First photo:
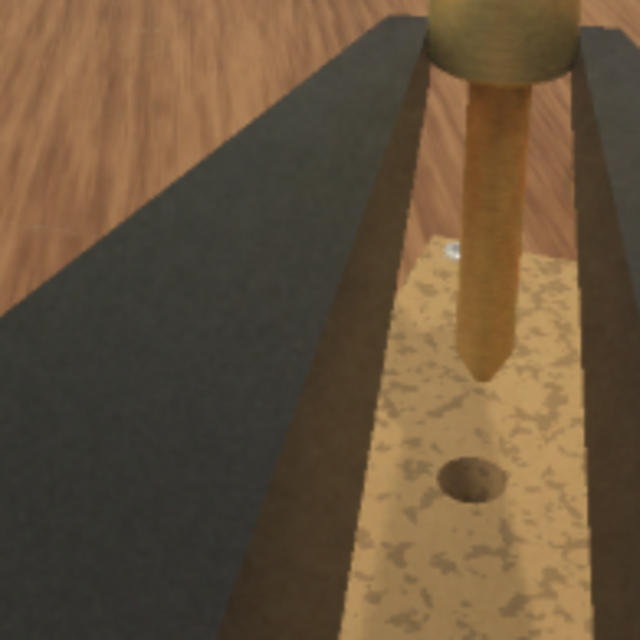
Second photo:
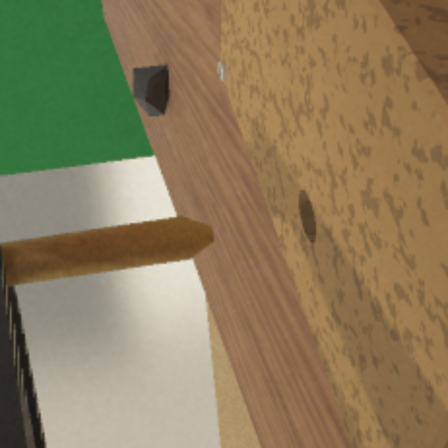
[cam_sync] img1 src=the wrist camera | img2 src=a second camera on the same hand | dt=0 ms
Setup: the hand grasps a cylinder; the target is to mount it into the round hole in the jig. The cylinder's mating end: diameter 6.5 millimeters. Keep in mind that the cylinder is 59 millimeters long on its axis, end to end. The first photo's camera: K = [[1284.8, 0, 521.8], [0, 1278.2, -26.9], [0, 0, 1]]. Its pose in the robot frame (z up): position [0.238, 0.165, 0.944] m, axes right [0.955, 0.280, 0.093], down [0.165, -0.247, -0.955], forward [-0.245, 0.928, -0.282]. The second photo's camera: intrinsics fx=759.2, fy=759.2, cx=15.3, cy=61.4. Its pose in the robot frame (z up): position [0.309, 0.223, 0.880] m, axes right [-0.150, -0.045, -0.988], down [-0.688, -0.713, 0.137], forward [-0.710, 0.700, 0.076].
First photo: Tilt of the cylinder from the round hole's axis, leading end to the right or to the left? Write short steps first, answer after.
Leading end at [482, 376]
30 mm back along its center line: [498, 122]
If it were straight, that would be at [507, 122]
The difference has a component of 9.4 px to the left
At about 9.84 px/mm, that's 9.4 / 9.84 = 1.0 mm
Its tail end leans asin(1.0 / 30) = 2° that way, so its leading end points to the right
=> right
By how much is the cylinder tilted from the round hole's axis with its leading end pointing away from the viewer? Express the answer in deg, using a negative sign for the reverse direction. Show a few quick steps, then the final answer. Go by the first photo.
If it were straight, the cylinder would be seen about 56° from end-on
It's seen about 56° from end-on
Its tail end leans 56 - 56 = 0°
=> 0
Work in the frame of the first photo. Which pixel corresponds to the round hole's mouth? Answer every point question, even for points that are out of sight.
[472, 479]
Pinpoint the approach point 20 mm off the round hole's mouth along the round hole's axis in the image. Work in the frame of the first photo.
[487, 324]
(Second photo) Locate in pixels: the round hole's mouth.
[307, 216]
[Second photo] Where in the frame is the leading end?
[212, 233]
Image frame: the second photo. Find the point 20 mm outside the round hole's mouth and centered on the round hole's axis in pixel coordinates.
[172, 232]
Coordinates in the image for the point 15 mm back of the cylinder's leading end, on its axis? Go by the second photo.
[112, 248]
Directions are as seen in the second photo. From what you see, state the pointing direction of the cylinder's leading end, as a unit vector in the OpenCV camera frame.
[0.98, -0.17, -0.09]
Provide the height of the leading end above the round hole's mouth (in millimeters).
14.3
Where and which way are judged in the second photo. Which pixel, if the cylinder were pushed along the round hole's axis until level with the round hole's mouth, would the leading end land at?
[310, 222]
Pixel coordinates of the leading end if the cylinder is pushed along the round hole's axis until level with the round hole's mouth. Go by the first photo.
[471, 487]
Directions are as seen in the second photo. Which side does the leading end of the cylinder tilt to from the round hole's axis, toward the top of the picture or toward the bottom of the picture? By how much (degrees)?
2° up
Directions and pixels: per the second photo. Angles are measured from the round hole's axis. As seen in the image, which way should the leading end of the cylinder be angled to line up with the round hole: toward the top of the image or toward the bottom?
bottom
